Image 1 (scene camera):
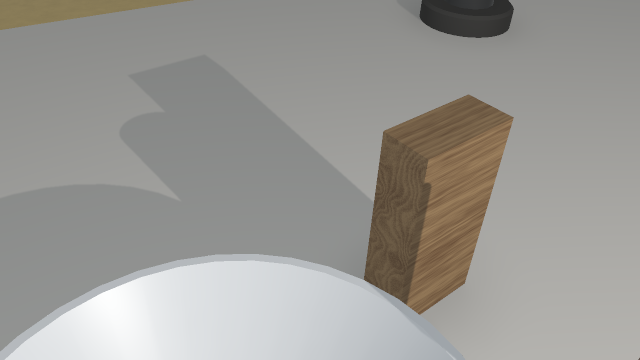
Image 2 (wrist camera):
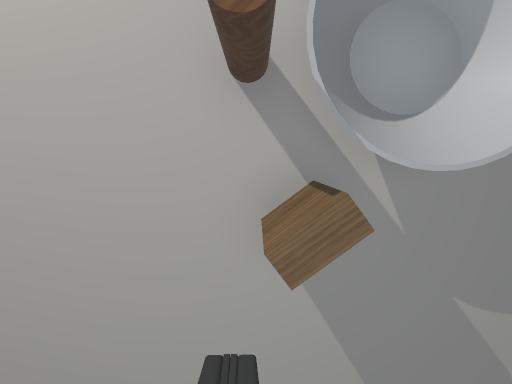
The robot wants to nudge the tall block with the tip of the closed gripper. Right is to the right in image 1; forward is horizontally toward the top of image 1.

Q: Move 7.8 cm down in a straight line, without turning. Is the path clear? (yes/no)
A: yes
